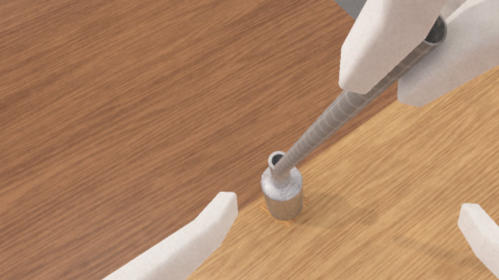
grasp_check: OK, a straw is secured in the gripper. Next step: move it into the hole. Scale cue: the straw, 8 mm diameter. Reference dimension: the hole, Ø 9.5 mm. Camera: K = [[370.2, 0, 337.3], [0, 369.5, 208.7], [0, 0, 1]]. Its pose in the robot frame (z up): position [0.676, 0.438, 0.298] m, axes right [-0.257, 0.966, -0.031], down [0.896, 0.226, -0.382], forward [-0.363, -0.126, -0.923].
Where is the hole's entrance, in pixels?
(278, 160)

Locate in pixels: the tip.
(280, 169)

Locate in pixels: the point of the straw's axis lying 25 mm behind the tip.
(289, 160)

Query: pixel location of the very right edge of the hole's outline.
(286, 159)

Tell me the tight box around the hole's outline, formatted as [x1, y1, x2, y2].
[271, 154, 286, 167]

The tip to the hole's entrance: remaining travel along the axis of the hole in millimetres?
21.0 mm

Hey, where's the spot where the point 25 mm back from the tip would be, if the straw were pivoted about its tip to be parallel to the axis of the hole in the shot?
(277, 150)

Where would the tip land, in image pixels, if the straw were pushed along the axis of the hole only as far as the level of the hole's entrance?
(282, 182)

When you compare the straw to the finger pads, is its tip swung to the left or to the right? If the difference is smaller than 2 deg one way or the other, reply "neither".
neither

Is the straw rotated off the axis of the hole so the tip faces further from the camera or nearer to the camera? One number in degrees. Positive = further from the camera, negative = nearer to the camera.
14

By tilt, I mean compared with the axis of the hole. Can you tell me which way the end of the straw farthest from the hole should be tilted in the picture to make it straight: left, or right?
Left

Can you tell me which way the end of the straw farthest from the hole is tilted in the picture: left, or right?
Right

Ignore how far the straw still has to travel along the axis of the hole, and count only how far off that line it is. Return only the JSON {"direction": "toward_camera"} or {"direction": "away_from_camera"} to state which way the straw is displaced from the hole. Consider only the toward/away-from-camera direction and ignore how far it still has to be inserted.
{"direction": "toward_camera"}

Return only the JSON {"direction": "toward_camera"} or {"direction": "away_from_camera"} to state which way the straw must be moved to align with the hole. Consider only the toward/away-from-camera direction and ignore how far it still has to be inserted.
{"direction": "away_from_camera"}

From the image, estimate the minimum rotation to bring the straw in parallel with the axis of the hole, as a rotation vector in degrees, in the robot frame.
[18, -7, 0]

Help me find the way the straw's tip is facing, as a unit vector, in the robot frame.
[-0.17, -0.43, -0.89]

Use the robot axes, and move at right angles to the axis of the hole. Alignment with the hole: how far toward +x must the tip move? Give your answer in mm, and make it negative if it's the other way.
-13.8

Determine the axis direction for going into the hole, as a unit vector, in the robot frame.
[-0.06, -0.14, -0.99]
